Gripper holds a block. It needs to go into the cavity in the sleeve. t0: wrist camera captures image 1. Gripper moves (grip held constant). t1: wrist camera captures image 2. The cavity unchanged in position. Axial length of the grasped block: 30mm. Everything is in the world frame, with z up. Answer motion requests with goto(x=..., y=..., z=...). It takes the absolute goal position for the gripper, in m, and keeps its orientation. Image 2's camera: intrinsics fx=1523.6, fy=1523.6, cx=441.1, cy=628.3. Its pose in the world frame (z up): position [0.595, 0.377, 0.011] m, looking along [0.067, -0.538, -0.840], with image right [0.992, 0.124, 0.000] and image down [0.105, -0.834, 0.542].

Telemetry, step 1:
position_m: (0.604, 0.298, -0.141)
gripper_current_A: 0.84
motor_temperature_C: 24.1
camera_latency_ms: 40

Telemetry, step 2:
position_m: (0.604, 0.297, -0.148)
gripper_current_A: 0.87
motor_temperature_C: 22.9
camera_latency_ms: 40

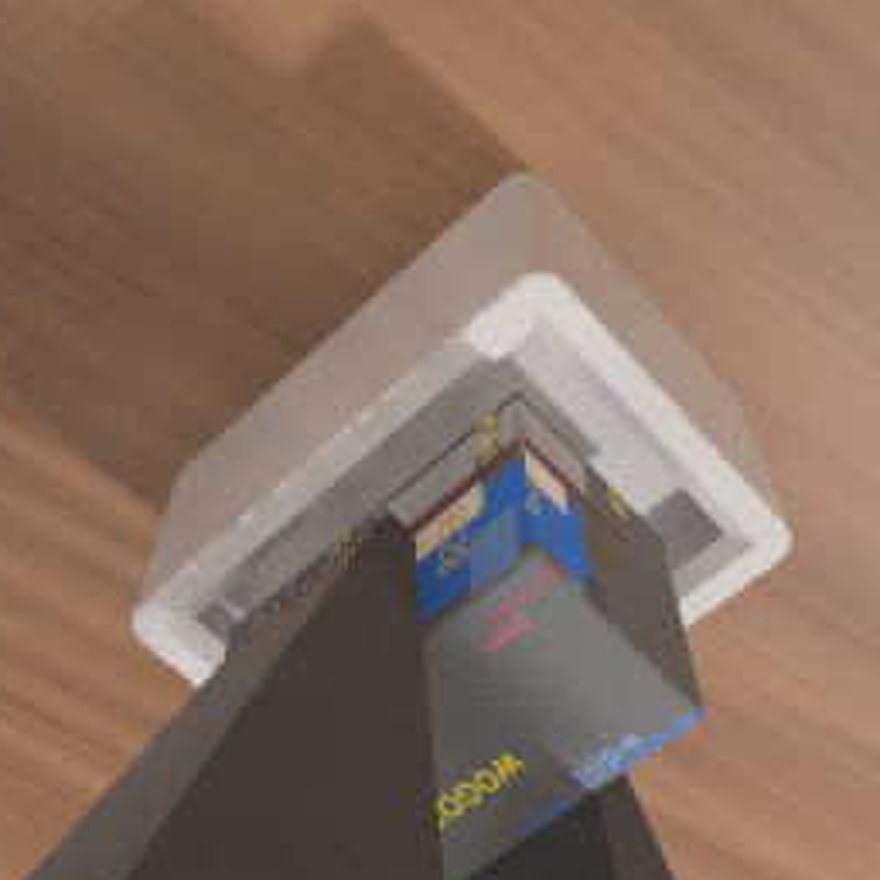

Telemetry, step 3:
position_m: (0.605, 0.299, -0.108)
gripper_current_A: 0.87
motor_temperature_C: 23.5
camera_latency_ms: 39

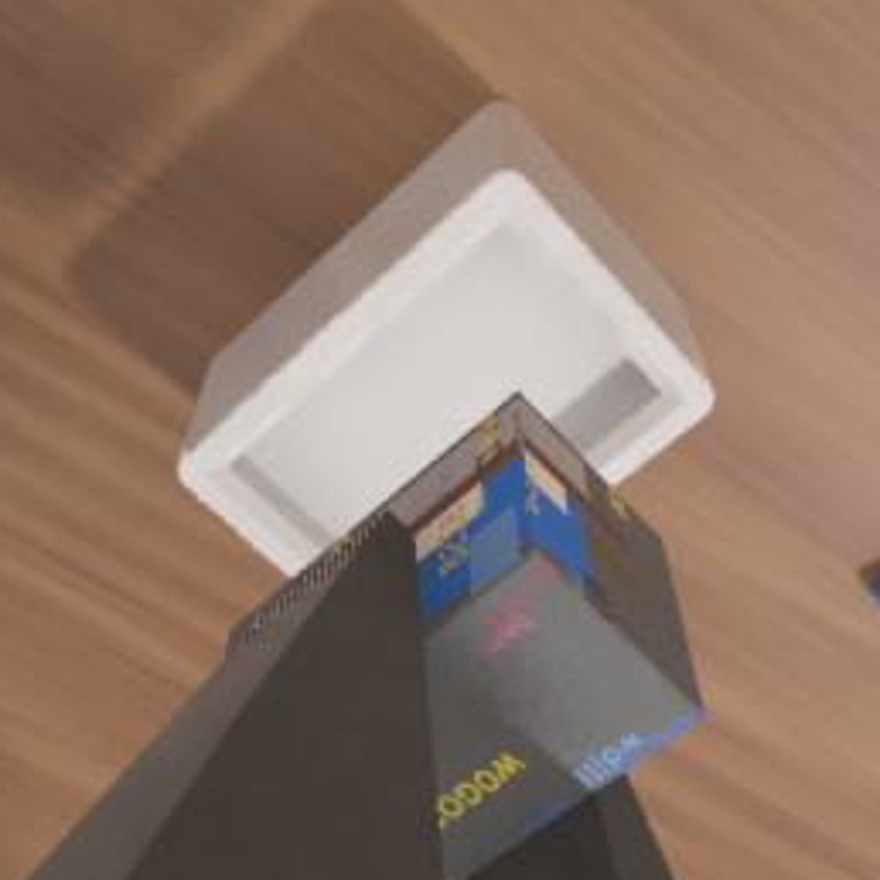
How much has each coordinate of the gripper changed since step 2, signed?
(0.001, 0.002, 0.040)
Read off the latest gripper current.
0.87 A
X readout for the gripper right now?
0.605 m
